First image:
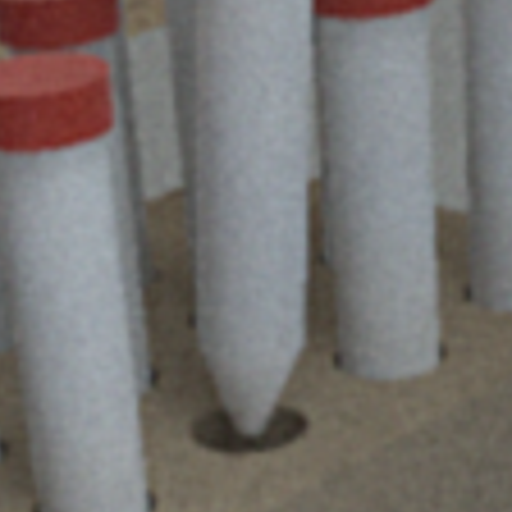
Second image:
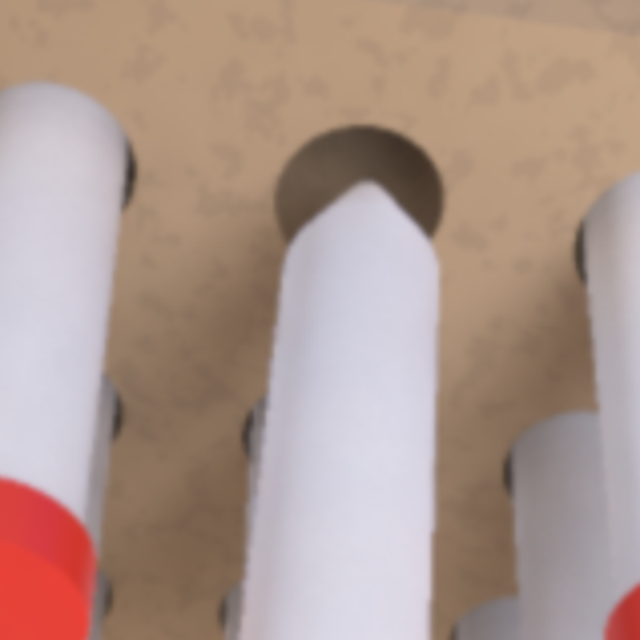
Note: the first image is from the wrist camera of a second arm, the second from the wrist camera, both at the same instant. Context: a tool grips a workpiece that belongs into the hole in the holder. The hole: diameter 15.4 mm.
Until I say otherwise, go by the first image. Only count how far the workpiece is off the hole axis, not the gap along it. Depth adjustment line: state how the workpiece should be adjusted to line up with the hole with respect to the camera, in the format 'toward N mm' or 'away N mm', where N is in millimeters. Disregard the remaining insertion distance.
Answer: away 0.9 mm
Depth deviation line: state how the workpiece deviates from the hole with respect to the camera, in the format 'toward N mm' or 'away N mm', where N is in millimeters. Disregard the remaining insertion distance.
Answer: toward 0.9 mm
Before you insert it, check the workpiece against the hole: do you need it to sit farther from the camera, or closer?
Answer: Farther
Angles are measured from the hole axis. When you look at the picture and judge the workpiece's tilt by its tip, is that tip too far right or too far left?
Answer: The tip is too far left.
